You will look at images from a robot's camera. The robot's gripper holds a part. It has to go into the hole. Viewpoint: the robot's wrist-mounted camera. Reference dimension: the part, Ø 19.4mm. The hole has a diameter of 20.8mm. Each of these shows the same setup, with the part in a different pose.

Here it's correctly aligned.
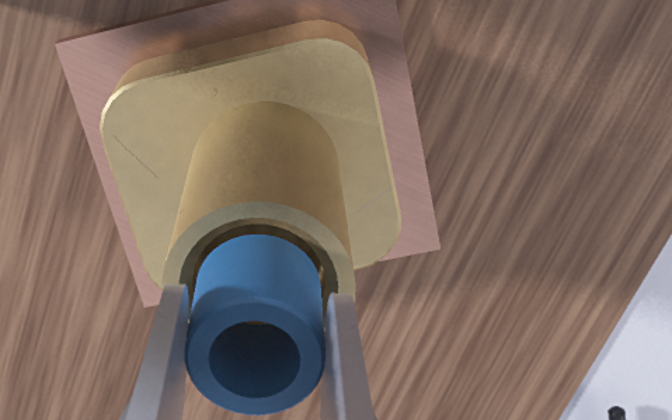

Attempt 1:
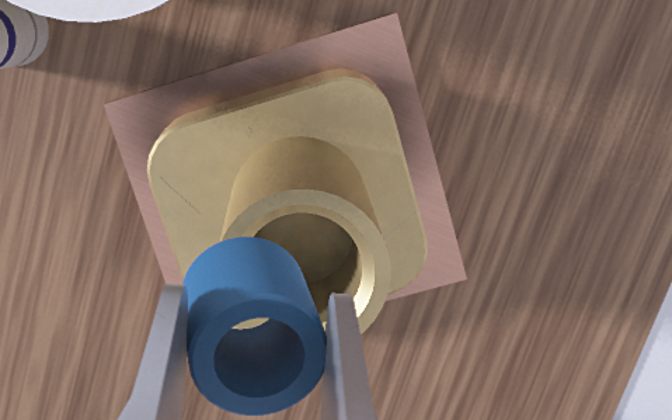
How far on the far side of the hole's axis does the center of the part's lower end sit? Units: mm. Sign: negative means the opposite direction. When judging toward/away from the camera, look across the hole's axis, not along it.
-1.7

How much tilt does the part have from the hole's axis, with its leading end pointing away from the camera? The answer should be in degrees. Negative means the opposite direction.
-7

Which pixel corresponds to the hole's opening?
(302, 274)

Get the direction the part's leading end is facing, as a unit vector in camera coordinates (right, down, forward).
[-0.09, -0.38, 0.92]

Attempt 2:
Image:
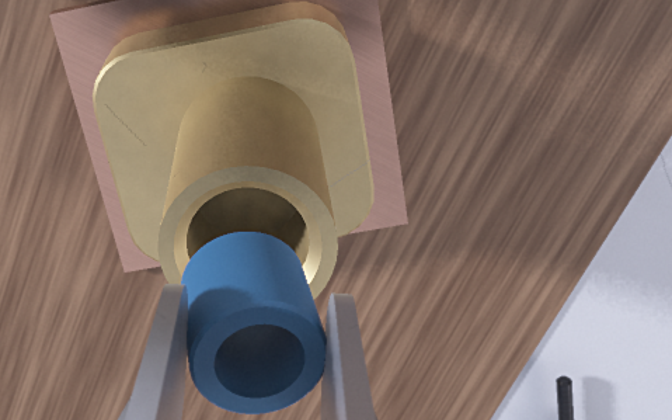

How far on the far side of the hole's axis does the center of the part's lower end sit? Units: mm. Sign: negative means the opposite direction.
-0.1

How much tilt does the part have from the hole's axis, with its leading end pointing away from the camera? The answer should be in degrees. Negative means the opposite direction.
-3

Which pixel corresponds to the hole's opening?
(247, 249)

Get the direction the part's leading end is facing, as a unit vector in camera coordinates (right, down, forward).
[-0.10, -0.47, 0.88]

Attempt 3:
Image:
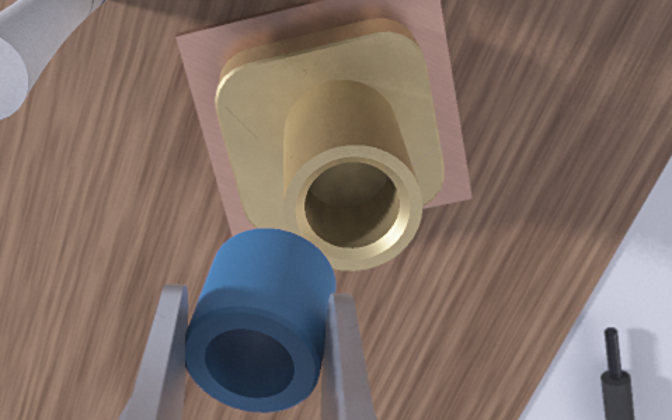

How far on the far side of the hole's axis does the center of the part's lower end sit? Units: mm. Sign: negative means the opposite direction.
-16.2

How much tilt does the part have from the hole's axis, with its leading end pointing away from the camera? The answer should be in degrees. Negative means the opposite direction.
-8

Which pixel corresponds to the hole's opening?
(352, 209)

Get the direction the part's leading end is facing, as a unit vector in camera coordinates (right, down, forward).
[0.22, -0.54, 0.81]
